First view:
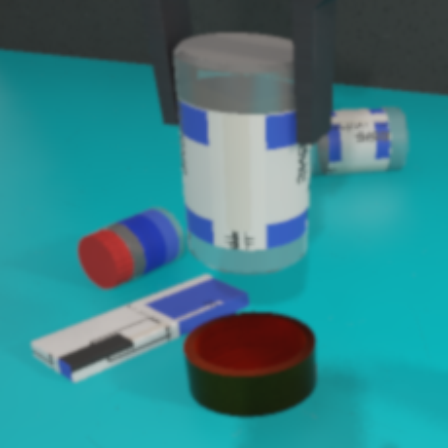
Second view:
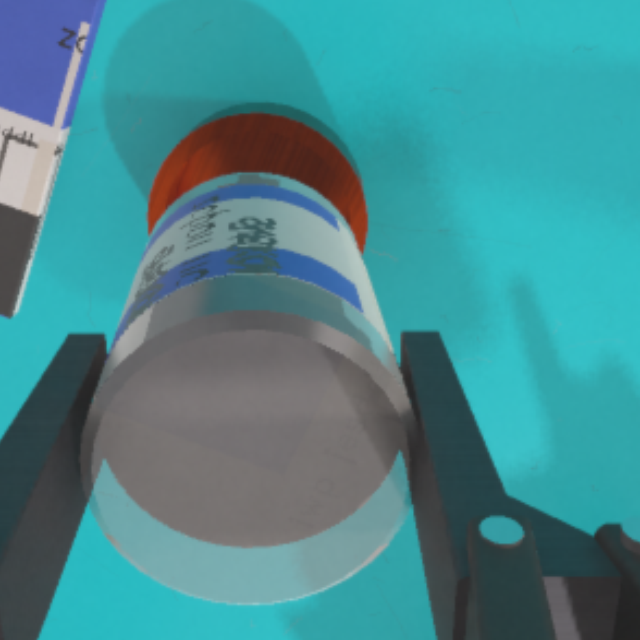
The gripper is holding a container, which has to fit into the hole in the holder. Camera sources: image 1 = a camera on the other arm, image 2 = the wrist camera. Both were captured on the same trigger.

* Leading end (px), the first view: x=248, y=248
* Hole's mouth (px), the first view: x=250, y=341
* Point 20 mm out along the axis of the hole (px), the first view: x=247, y=301
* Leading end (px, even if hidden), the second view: x=252, y=276
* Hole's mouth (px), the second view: x=256, y=223
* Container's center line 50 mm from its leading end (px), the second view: x=252, y=383
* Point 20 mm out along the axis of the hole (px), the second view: x=250, y=245
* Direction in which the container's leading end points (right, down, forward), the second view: [-0.03, -0.34, 0.94]
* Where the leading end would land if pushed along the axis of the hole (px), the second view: x=266, y=223
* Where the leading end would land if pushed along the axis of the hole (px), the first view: x=255, y=342
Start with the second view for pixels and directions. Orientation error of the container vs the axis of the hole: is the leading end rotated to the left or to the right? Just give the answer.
Left
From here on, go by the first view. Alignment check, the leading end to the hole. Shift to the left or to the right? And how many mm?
Left, 2.3 mm
